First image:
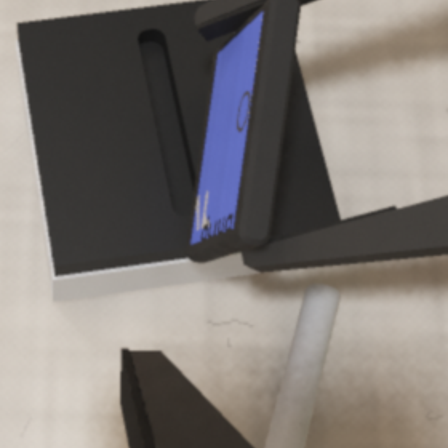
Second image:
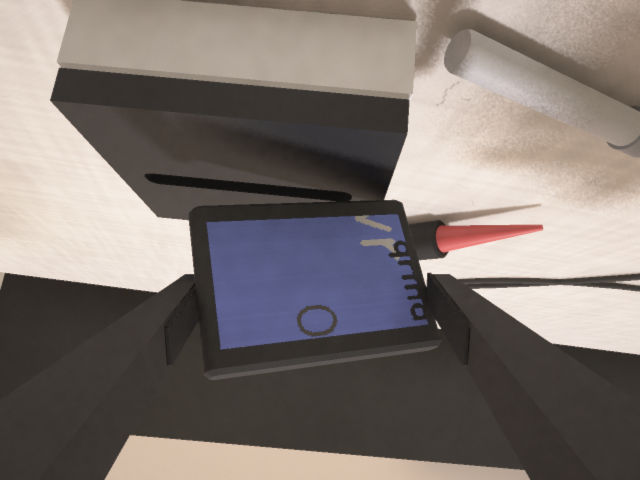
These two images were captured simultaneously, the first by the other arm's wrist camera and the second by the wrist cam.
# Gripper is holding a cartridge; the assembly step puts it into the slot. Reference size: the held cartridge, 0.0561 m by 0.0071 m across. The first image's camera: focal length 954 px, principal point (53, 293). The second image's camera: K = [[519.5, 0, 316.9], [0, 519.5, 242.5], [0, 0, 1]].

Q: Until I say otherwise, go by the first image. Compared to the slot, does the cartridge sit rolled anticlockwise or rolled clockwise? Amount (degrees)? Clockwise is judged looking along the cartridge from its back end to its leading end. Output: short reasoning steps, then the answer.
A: Across its leading end, its midline runs from (196, 257) to (225, 54)
Matched to the slot, that would run from (225, 258) to (198, 52)
So it's rolled about 16° clockwise
Answer: clockwise, 16°

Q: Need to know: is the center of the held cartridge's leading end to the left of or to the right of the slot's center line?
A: right

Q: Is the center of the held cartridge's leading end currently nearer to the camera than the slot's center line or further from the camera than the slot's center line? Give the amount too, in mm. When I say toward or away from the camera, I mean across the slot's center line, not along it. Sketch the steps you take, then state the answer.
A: The first image: leading end at (211, 155), slot at (168, 119)
The second image: leading end at (301, 207), slot at (248, 187)
Let g be the gap along the axis, d the offset away from the first image's camera, and s the offset to the right in the first image
s ≈ 13.2 mm
In the first image it looks -6.7 mm out along the axis: 0.5 g + 0.86 d - 0.04 s = -6.7
In the second image it looks 2.7 mm out along the axis: 0.94 g - 0.09 d - 0.34 s = 2.7
Solving: g = 6.6 mm, d = -11.0 mm
Answer: nearer, 11.0 mm

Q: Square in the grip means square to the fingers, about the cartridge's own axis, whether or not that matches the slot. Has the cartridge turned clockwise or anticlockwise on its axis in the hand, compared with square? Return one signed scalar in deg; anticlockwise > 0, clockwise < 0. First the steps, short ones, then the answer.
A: Across its leading end, its midline runs from (196, 257) to (225, 54)
Square in the fingers, that would run from (224, 259) to (198, 52)
So it's rolled about 16° clockwise
Answer: -16

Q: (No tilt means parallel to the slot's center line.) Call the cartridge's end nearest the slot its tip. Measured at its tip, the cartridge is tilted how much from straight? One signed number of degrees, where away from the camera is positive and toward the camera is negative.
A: +12°

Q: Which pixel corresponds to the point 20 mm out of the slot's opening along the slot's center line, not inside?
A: (177, 78)

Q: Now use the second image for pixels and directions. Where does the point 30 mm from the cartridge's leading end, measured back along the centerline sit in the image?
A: (323, 320)

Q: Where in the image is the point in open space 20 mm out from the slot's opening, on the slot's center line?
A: (237, 258)

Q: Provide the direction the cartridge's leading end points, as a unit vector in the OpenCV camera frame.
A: [-0.18, -0.90, 0.39]

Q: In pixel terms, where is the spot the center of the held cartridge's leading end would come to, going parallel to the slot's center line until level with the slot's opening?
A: (304, 182)

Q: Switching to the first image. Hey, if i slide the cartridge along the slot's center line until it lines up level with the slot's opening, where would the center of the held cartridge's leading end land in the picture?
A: (207, 167)
